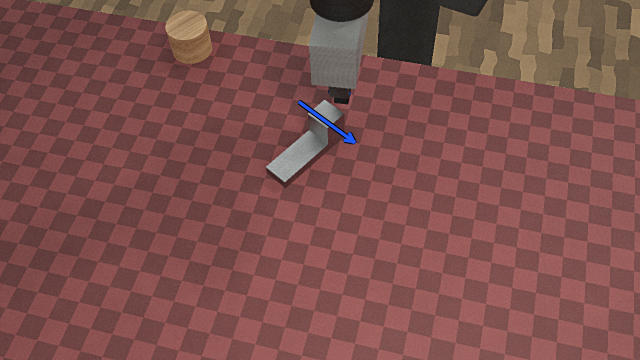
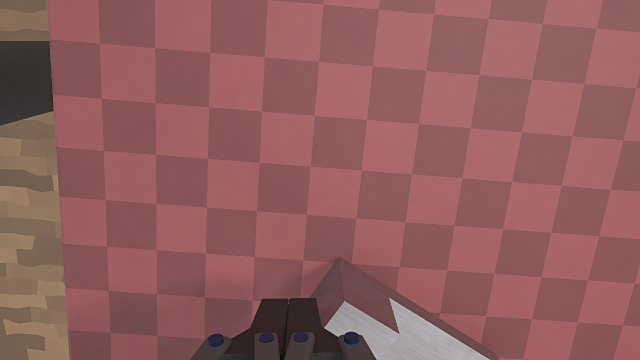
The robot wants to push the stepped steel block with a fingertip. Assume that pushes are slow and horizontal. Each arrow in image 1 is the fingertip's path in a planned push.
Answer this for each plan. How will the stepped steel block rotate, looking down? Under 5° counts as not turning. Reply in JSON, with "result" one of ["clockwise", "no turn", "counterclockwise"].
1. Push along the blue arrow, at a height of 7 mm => {"result": "clockwise"}
